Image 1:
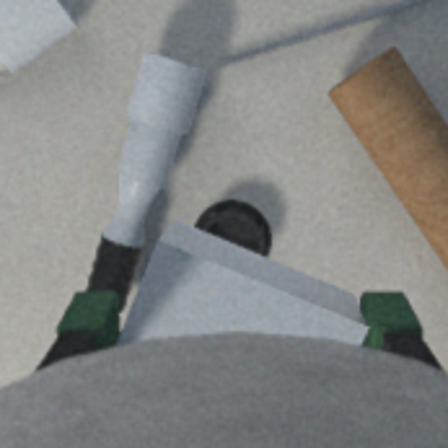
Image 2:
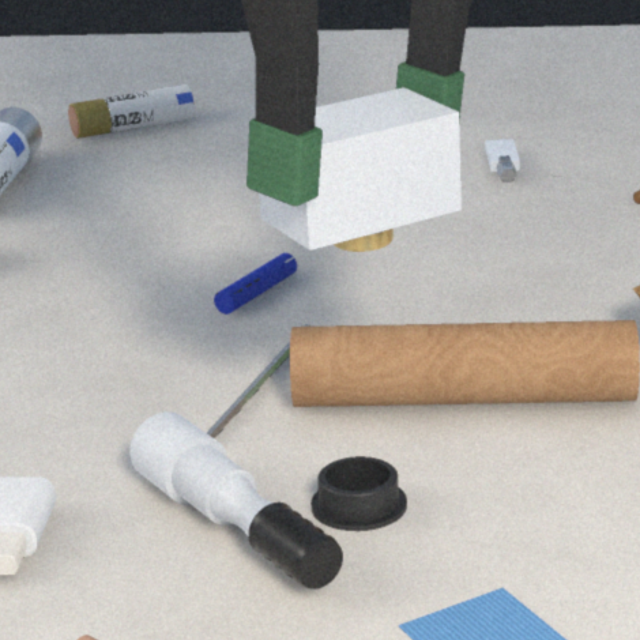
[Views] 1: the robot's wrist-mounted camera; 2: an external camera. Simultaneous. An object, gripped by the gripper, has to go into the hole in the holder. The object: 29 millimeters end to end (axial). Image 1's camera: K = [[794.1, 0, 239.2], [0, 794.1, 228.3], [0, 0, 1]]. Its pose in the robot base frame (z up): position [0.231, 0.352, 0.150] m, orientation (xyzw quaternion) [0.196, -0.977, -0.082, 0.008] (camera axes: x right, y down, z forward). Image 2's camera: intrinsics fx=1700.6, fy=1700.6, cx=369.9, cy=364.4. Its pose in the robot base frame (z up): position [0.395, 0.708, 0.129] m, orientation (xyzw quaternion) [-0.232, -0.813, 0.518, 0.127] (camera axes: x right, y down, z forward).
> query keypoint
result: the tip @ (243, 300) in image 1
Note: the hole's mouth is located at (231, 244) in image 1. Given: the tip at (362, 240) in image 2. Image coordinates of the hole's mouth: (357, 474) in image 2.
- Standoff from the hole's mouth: 60 mm
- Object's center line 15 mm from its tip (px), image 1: (241, 320)
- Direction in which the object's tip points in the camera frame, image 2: [0.05, 0.89, 0.44]
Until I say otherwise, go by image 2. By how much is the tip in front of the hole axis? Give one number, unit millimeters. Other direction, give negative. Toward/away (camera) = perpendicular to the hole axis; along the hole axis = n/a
-3
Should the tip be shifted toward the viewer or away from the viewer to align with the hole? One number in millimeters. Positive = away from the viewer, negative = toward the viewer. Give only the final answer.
-3
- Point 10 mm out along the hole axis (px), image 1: (230, 251)
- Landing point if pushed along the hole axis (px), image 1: (246, 247)
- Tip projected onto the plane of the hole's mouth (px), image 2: (371, 468)
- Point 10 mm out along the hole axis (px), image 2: (356, 438)
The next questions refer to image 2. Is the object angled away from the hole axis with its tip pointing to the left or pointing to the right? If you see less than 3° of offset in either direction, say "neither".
neither
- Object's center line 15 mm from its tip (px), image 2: (359, 178)
